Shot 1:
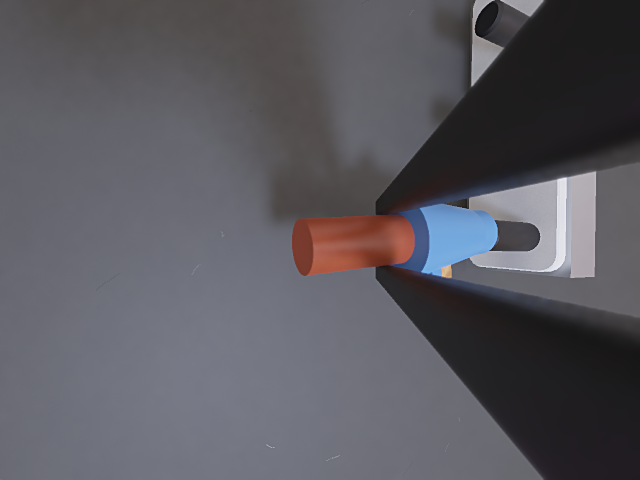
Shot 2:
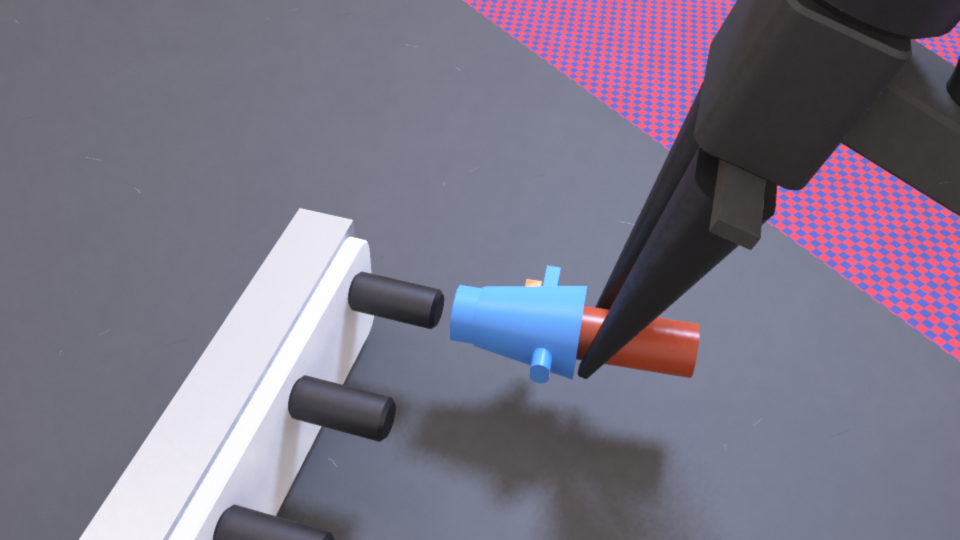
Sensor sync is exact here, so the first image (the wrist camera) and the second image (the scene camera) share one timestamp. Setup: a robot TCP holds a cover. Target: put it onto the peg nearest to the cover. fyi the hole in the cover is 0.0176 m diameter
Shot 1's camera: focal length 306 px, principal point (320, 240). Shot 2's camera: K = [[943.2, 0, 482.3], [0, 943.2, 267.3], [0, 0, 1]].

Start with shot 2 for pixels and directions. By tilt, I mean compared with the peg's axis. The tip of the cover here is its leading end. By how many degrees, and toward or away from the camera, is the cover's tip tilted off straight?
4 degrees, toward the camera.
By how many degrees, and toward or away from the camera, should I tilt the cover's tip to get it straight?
4 degrees, away from the camera.
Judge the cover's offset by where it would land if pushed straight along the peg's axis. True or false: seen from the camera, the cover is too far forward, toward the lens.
True
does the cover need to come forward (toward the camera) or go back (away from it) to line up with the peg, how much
back, 2.6 mm
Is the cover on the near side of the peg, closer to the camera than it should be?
Yes
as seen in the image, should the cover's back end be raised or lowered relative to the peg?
it should be lowered.
